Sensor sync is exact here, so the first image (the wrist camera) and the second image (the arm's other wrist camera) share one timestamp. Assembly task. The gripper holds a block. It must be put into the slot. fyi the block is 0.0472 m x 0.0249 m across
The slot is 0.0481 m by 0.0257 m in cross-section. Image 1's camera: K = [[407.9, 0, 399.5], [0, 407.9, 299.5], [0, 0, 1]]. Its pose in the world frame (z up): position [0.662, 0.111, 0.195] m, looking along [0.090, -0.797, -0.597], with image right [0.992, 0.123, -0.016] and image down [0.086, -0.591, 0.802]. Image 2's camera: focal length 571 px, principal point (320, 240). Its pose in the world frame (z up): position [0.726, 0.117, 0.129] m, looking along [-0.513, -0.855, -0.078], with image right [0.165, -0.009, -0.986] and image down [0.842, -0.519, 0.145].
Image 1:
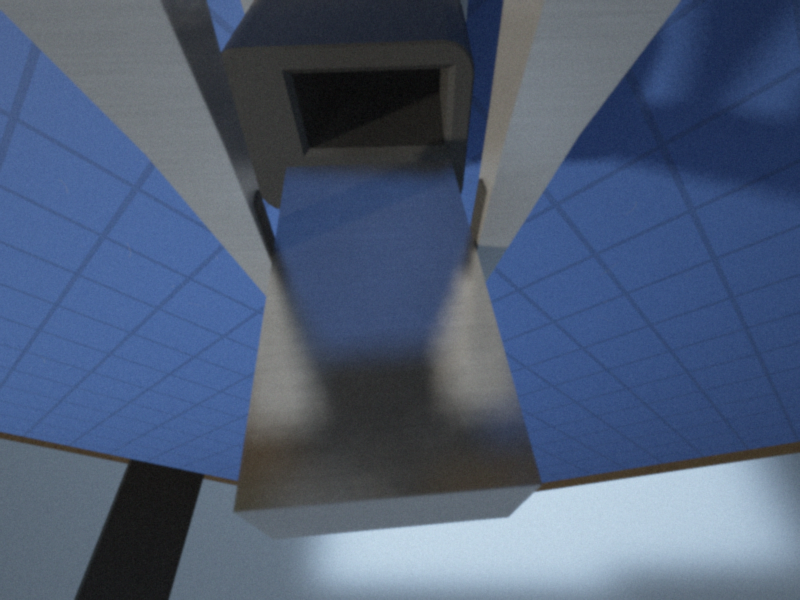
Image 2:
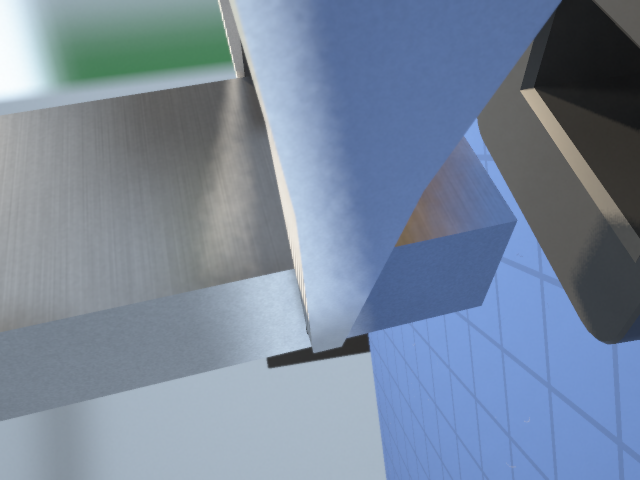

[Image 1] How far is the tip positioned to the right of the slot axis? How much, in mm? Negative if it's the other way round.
+2.2
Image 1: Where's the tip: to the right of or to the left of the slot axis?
Right
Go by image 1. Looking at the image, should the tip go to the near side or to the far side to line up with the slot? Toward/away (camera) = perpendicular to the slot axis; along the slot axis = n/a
Near side
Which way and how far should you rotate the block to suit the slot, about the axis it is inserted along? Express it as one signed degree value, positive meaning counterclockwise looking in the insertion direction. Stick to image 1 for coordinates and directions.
+2°
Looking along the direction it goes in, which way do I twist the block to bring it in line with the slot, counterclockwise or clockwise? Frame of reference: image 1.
Twist it 2° counterclockwise.
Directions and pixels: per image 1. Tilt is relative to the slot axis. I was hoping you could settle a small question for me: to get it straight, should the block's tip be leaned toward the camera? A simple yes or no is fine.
Yes
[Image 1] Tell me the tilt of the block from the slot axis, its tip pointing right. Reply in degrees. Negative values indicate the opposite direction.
-5
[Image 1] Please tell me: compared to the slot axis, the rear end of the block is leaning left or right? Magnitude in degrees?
Right, 5°
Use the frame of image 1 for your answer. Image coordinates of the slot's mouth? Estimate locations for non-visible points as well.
(372, 115)
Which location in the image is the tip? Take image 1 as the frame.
(371, 198)
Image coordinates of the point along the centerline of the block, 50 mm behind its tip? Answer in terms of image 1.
(380, 331)
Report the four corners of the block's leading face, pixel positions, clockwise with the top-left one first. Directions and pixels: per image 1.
(286, 167), (450, 159), (443, 225), (302, 232)
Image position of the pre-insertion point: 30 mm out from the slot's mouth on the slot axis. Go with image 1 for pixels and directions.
(366, 171)
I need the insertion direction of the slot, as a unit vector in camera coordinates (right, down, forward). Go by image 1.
[0.02, -0.80, 0.60]
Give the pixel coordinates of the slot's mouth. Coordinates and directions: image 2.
(593, 104)
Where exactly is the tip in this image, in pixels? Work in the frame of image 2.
(444, 173)
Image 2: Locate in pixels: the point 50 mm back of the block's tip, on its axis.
(190, 223)
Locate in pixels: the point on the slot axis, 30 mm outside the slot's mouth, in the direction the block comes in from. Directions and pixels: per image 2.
(435, 125)
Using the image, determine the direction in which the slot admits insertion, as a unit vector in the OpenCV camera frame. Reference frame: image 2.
[0.99, -0.15, 0.08]
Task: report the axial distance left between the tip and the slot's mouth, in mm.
26.6 mm
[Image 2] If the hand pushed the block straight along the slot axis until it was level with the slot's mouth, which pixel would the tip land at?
(572, 155)
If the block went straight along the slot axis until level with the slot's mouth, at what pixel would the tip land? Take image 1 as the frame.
(375, 149)
